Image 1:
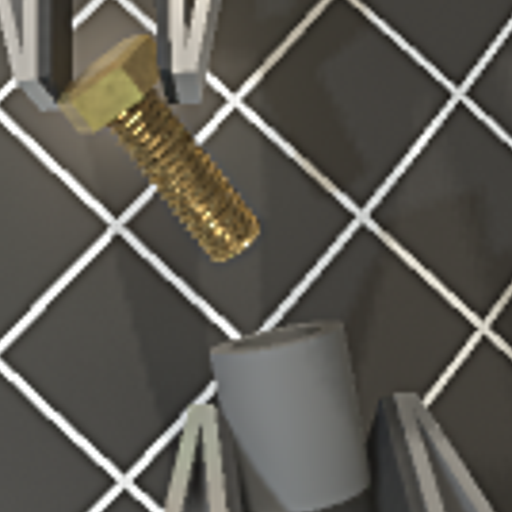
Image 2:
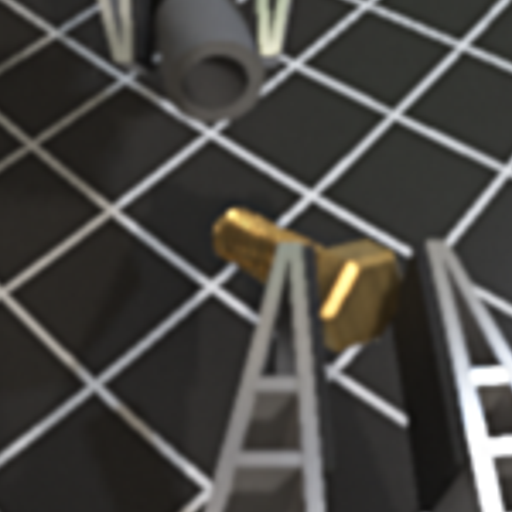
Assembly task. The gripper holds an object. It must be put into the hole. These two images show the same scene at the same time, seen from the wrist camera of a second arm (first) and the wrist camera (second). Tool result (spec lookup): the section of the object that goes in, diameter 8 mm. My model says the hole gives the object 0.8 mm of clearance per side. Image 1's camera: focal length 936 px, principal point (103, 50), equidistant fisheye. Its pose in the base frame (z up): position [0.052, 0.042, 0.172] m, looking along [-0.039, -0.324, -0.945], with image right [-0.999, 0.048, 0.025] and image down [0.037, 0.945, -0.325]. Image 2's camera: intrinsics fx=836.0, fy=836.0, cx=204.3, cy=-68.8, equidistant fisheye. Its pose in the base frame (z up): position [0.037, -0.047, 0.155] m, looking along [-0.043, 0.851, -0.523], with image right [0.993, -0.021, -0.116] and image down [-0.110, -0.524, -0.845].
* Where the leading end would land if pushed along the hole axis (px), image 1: (251, 319)
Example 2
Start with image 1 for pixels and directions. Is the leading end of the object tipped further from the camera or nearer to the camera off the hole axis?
Further
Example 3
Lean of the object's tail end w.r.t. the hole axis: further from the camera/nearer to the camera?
Nearer
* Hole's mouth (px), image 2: (215, 83)
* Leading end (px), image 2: (233, 233)
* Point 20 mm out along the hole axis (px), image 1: (238, 150)
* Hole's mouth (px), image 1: (276, 337)
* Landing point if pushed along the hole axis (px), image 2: (222, 190)
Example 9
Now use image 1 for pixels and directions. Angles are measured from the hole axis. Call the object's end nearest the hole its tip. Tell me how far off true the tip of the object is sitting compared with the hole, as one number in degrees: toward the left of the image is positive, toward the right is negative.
-24.6°
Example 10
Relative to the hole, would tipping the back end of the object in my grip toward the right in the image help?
Yes
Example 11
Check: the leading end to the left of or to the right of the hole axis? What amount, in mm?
Left, 2.3 mm
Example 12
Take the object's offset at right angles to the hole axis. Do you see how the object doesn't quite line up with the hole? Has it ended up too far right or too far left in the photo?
It's ended up too far left.
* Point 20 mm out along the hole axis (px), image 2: (242, 171)
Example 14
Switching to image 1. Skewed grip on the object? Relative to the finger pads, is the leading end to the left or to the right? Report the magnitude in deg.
Right, 33.5°
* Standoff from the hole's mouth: 9.9 mm
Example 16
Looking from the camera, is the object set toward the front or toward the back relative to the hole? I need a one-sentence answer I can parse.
It is set toward the back.
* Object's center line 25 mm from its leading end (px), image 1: (115, 87)
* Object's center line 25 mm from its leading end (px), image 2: (351, 294)
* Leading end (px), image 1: (236, 242)
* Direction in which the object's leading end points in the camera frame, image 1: [0.61, 0.78, 0.10]
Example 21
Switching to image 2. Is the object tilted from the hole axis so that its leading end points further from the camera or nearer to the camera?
Further
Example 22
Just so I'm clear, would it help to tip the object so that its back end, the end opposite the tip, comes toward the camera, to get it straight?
No
